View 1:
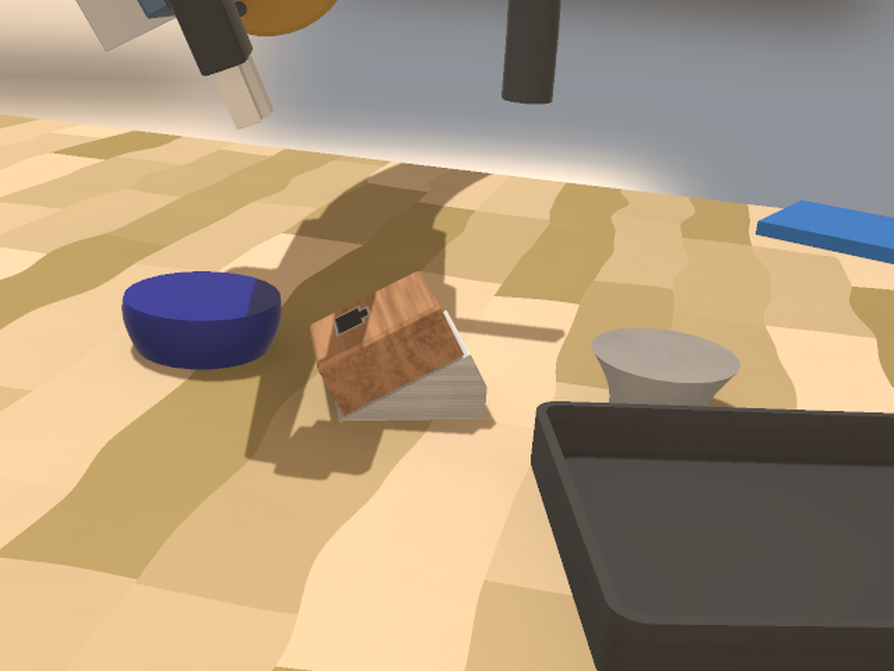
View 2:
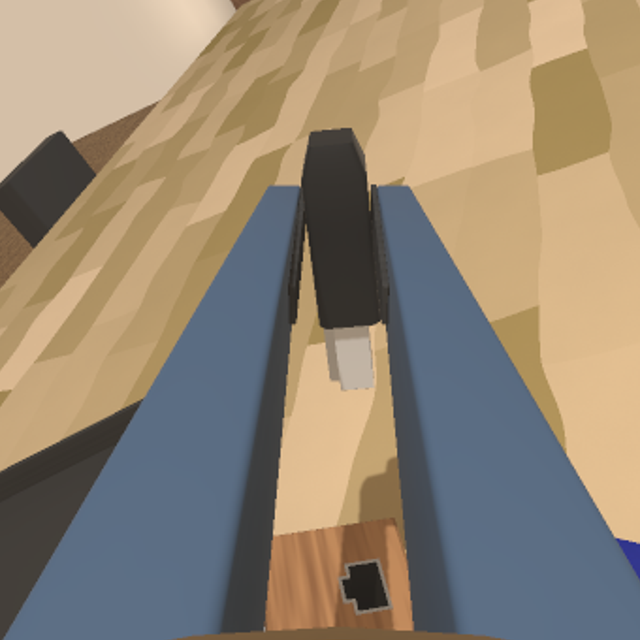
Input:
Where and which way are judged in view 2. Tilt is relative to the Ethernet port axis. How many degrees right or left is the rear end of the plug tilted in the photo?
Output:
6° left.

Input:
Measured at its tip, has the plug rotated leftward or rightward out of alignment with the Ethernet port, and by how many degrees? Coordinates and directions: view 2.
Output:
Rightward, 6°

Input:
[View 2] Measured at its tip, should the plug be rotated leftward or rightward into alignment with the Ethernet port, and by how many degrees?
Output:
Leftward, 6°

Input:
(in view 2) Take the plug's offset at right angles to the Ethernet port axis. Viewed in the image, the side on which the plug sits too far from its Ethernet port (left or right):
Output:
Left

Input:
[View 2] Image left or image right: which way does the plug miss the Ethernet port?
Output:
Image left

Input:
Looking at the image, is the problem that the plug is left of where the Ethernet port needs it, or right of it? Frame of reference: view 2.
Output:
It's left of it.

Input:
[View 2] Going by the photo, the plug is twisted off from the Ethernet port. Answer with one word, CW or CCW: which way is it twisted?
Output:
CW

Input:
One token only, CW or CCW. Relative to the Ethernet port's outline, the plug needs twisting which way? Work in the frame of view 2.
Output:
CCW

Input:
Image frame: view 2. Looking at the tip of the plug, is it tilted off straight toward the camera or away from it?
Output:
Toward
